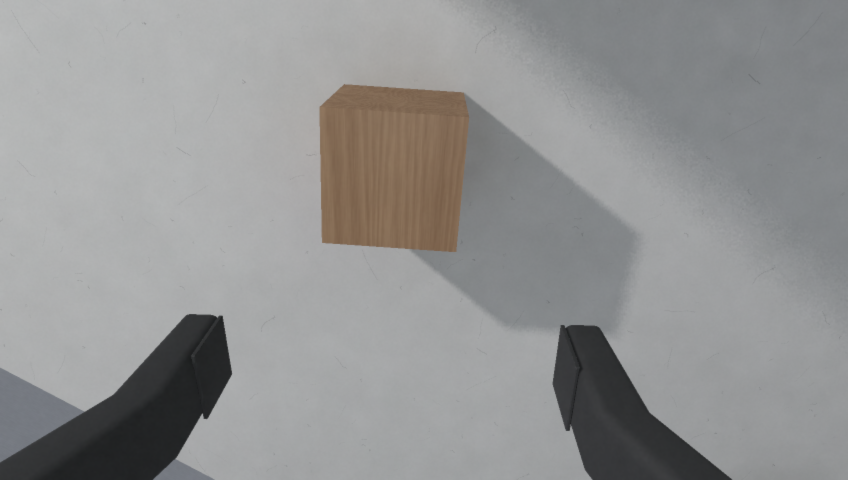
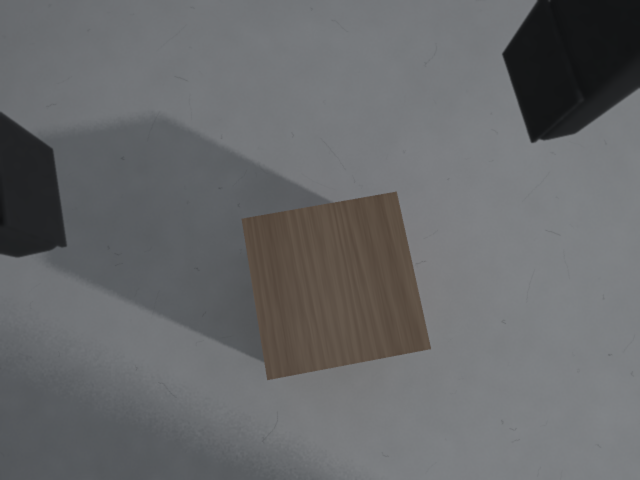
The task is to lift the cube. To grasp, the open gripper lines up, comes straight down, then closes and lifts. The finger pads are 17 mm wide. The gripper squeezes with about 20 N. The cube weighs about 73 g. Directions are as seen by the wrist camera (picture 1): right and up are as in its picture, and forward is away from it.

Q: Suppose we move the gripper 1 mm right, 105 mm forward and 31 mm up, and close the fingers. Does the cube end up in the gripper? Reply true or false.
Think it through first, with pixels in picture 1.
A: Open fingertips: (317, 227) and (498, 232)
Their height above the table: 14 mm
Way in: clear.
The fingers overlap it by 36 mm from their tips.
They meet a corner or a slope.
That's too steep for friction to hold.
Answer: false

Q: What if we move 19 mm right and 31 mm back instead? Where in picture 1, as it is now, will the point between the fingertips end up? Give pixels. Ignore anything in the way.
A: (484, 385)

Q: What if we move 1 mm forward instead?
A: (391, 349)

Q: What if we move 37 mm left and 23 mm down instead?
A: (238, 445)

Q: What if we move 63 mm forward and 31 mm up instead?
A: (401, 228)

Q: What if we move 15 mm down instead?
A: (391, 413)

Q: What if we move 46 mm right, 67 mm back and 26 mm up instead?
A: (754, 240)

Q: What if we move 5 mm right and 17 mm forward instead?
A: (413, 337)
